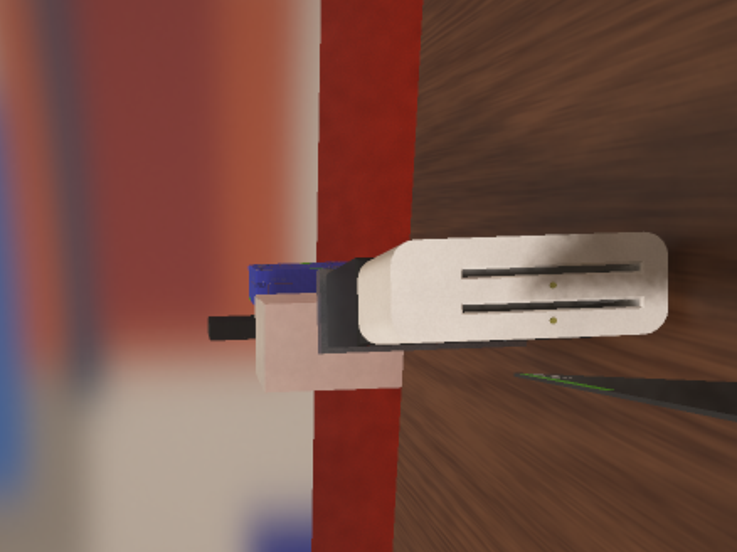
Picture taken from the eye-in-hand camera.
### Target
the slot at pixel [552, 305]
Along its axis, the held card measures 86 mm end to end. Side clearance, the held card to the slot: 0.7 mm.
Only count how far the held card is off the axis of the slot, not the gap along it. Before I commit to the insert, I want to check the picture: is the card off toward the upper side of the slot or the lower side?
It's off toward the lower side in the picture.

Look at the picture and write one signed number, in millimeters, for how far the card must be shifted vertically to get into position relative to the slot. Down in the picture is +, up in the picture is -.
-21.0 mm

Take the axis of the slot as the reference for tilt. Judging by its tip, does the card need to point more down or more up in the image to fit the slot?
down

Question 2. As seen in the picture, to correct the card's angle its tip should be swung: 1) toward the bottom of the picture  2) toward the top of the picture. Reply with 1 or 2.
1

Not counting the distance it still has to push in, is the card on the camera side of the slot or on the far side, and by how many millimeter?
On the camera side, 5.3 mm.

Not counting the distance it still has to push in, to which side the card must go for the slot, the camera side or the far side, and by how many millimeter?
To the far side, 5.3 mm.

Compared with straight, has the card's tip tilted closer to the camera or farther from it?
Farther from the camera.

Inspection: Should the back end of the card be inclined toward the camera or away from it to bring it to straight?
The back end should be inclined 2.5° away from the camera.

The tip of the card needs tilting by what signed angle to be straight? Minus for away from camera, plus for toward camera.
+2.5°

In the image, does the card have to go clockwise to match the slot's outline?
No.

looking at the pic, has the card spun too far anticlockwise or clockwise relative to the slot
clockwise
